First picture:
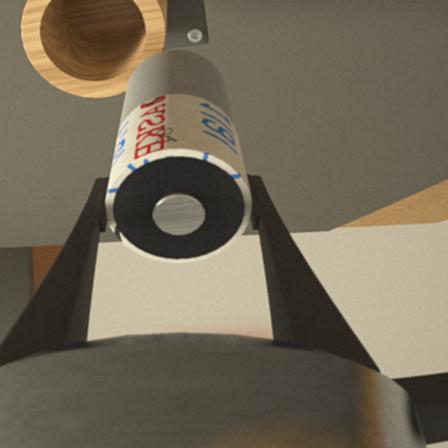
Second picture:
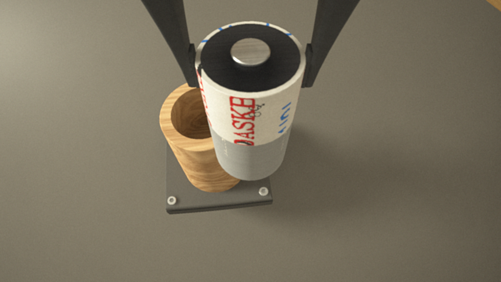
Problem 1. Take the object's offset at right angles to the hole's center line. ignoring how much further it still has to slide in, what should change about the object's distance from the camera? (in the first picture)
make it closer
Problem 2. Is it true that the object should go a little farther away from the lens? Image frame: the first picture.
No
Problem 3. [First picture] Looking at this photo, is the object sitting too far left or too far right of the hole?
It's sitting too far right.
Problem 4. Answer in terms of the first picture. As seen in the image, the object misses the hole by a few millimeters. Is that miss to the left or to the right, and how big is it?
To the right, 30 mm
